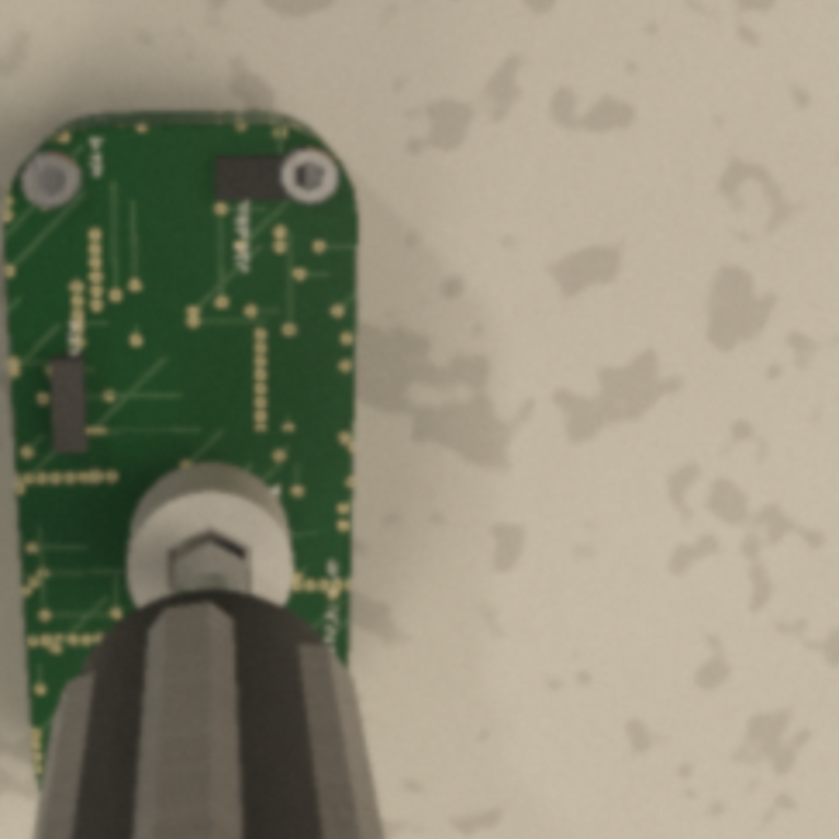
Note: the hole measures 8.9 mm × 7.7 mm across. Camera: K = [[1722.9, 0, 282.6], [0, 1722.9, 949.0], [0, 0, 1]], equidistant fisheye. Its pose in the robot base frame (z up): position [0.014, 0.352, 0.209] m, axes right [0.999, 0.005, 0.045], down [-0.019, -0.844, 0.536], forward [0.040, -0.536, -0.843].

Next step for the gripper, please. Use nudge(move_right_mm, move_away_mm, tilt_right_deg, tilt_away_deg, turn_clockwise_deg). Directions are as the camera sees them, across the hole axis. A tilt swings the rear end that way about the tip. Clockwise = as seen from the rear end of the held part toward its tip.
nudge(0.0, -0.1, 0, 0, 0)
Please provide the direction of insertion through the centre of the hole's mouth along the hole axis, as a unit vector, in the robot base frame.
[0.00, 0.00, -1.00]
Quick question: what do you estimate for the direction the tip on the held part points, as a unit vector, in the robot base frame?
[0.00, 0.00, -1.00]
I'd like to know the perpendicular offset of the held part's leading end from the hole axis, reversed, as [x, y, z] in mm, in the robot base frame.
[0.0, 0.1, 0.0]
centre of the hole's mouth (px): (210, 570)
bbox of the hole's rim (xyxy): [174, 534, 245, 606]
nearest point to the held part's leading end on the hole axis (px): (210, 577)
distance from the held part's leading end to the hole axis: 0.1 mm
